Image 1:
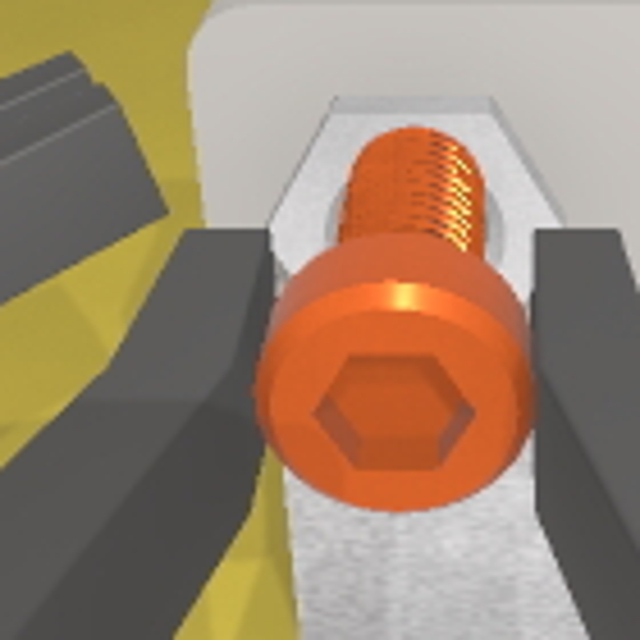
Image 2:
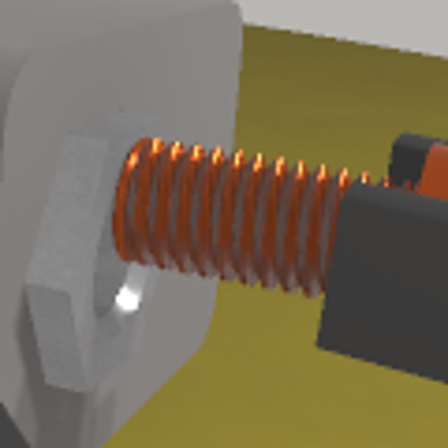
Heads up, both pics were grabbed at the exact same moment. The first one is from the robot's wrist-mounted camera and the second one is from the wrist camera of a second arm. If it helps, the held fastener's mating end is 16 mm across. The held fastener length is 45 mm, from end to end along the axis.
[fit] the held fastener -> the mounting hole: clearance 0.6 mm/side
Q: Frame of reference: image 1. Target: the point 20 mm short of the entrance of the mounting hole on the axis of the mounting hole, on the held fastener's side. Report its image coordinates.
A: (405, 327)
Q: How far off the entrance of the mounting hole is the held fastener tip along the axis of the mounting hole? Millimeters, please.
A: 0 mm
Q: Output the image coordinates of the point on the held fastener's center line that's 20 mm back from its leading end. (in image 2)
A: (292, 227)
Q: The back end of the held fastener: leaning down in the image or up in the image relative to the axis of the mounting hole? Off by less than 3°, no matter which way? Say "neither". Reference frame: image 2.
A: neither
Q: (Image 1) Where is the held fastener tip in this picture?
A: (416, 186)
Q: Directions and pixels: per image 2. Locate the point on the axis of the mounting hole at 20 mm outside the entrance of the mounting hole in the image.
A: (282, 283)
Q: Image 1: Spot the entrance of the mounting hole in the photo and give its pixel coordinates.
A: (415, 237)
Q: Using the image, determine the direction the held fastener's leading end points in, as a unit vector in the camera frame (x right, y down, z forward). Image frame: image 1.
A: [-0.01, -0.52, 0.85]
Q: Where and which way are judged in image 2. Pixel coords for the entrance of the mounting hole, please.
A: (126, 252)
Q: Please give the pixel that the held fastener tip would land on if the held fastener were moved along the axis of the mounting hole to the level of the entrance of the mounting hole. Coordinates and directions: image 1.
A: (416, 185)
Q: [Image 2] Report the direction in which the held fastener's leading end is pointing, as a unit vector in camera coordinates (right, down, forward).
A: [-0.87, -0.19, 0.45]
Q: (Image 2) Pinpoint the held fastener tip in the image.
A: (133, 199)
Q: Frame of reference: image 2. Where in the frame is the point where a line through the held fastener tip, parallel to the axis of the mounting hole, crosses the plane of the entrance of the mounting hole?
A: (131, 198)
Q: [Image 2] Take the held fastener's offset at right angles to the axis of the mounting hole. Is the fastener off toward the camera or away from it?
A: toward
